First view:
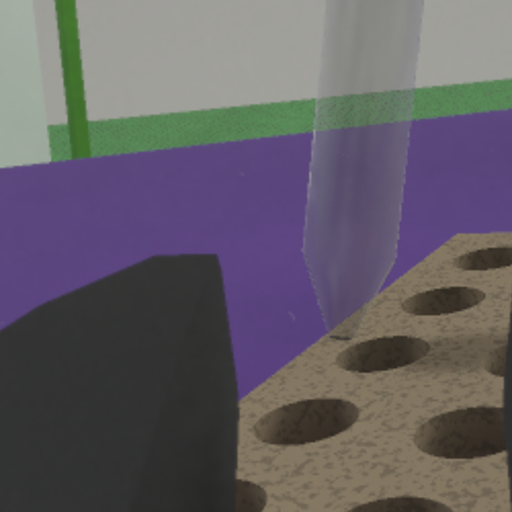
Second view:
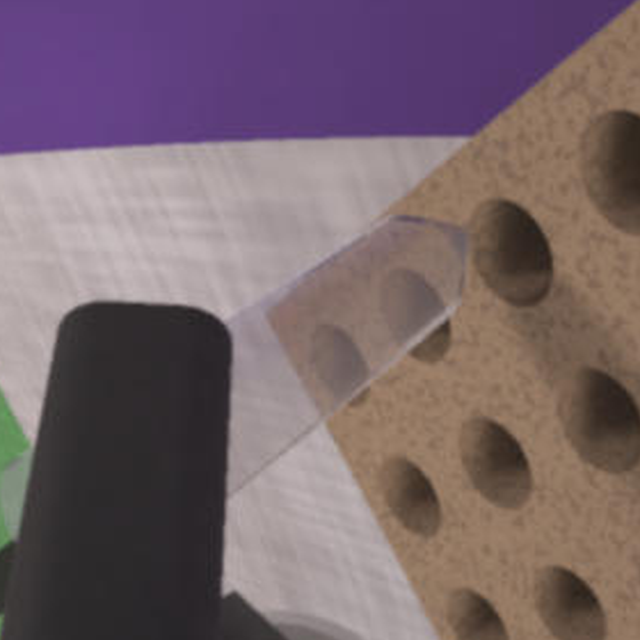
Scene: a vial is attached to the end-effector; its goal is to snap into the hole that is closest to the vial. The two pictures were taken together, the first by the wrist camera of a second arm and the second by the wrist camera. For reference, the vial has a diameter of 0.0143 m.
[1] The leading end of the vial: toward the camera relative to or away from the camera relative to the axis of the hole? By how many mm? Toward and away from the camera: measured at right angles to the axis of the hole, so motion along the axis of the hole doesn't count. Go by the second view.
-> Away, 3.7 mm

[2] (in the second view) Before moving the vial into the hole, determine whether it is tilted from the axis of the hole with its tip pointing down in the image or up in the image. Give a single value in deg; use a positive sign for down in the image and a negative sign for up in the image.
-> -7

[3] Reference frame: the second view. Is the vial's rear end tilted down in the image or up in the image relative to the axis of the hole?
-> Down

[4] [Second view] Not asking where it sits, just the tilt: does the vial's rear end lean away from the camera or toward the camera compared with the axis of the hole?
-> Toward

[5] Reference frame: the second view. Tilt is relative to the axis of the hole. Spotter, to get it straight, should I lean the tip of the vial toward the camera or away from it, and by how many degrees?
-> Toward the camera, 17°
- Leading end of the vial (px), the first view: [340, 338]
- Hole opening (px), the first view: [382, 353]
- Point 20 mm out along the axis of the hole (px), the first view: [362, 229]
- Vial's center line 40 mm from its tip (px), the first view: [367, 73]
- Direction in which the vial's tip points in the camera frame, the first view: [-0.10, 0.98, 0.17]
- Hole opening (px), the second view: [509, 253]
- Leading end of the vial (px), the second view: [457, 236]
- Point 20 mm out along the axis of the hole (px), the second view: [398, 307]
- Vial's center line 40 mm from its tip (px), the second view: [287, 362]
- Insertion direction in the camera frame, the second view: [0.81, -0.41, 0.41]
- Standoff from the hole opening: 3.7 mm
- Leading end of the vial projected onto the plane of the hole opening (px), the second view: [476, 227]
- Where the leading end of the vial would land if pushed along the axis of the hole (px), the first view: [344, 360]
